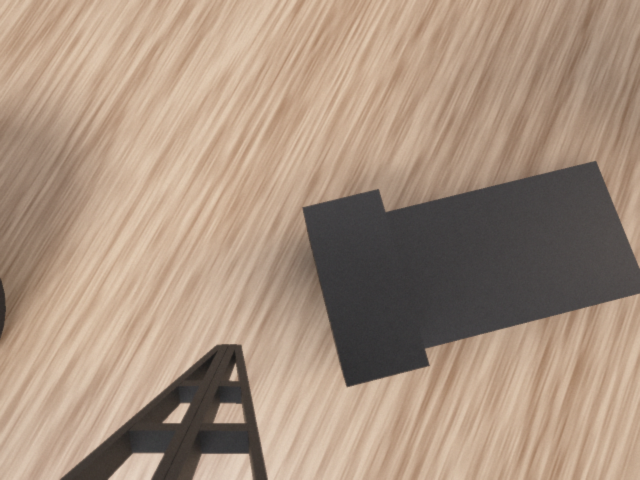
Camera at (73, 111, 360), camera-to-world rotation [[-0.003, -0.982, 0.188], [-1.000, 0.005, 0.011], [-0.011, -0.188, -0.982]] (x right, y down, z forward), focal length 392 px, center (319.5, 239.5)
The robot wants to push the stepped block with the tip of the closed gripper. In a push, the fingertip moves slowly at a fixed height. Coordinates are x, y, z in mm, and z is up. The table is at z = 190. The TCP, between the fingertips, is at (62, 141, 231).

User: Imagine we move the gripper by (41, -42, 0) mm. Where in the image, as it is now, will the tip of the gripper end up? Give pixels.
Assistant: (360, 225)

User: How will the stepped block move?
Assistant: It slides, and turns clockwise by about 15° (seen from above).

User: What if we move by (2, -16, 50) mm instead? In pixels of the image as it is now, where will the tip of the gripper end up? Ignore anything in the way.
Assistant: (249, 365)

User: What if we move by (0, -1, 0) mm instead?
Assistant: (232, 350)

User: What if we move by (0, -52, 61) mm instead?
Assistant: (459, 383)

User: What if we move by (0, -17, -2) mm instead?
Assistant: (282, 349)
